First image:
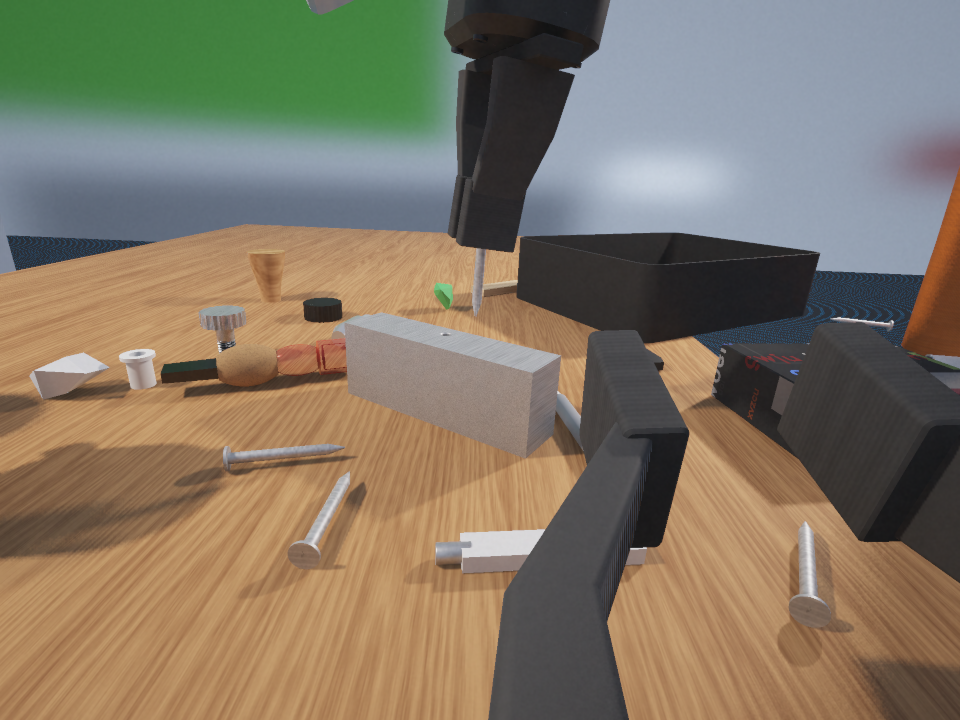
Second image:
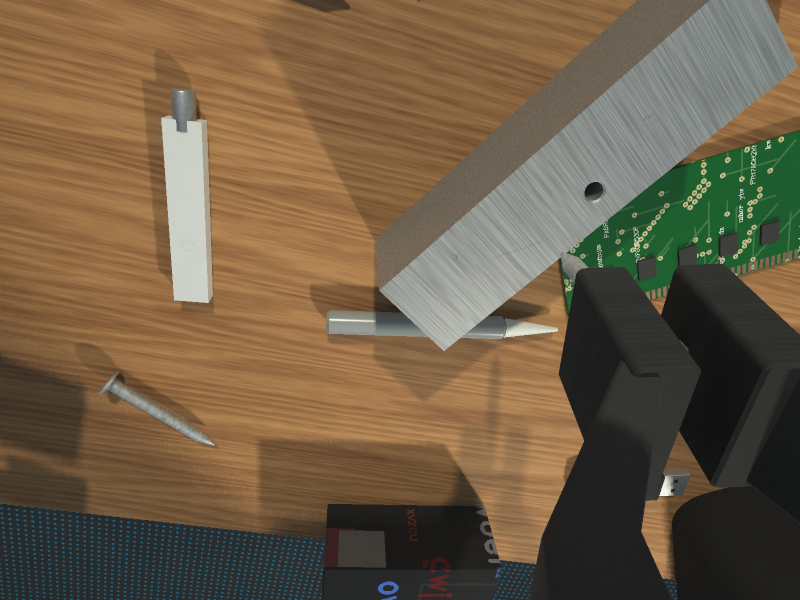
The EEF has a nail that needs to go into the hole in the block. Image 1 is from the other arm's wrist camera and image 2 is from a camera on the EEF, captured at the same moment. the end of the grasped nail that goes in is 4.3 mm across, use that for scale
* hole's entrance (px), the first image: (446, 334)
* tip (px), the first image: (475, 316)
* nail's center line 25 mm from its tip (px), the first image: (480, 260)
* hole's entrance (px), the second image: (594, 191)
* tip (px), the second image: (561, 253)
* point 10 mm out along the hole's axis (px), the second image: (613, 202)
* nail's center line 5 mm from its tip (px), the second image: (569, 262)
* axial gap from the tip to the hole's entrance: 11.4 mm
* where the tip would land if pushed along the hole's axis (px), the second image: (545, 237)
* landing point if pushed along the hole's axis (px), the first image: (474, 340)

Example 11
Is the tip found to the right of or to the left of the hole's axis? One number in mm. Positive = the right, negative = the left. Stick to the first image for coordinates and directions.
+13.3

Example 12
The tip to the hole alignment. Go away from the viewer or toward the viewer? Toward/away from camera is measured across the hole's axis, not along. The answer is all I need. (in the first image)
away

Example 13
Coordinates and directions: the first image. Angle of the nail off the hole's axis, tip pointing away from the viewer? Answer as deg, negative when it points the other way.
-1

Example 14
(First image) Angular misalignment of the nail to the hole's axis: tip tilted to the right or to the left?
left

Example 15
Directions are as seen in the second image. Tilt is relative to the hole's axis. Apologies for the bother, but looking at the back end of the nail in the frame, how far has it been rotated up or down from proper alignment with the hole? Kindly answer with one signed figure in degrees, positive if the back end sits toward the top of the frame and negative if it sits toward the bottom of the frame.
-3°

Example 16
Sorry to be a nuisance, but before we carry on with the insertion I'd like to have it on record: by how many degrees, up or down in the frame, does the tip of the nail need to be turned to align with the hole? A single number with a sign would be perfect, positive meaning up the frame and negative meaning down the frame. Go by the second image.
-3°
